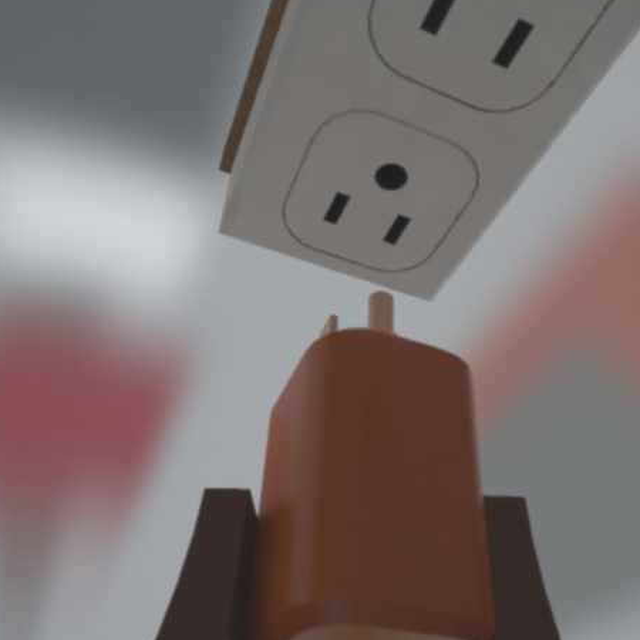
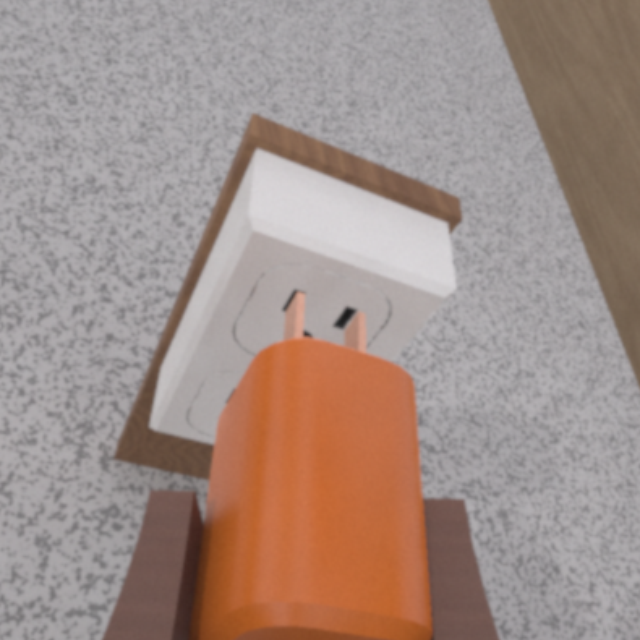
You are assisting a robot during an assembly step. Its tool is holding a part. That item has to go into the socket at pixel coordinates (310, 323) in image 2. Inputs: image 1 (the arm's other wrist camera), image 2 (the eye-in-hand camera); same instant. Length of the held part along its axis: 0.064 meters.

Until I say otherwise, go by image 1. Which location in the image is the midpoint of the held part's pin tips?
(368, 316)
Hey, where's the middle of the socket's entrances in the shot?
(377, 200)
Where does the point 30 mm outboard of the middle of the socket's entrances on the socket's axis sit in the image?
(375, 321)
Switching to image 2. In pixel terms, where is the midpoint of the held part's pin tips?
(315, 327)
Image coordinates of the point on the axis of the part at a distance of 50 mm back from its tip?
(305, 568)
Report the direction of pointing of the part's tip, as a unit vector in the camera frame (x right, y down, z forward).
[0.02, -0.80, 0.59]
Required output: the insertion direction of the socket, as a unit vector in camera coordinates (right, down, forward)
[0.02, -0.80, 0.59]
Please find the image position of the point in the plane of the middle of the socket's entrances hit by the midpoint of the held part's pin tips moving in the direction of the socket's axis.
(316, 274)
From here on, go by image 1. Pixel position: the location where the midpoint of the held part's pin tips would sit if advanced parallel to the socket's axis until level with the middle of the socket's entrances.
(370, 261)
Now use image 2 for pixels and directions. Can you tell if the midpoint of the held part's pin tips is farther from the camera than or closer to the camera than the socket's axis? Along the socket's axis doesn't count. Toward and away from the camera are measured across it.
Closer
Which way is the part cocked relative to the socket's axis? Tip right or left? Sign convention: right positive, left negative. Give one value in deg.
0
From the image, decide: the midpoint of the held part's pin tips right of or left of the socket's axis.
Right
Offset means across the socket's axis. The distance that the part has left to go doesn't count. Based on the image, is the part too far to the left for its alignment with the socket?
No
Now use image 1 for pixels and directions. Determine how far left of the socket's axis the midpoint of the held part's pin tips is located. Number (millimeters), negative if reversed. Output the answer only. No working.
1.2
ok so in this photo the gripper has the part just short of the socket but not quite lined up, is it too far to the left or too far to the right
too far to the left
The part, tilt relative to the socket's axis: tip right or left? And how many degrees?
0 degrees
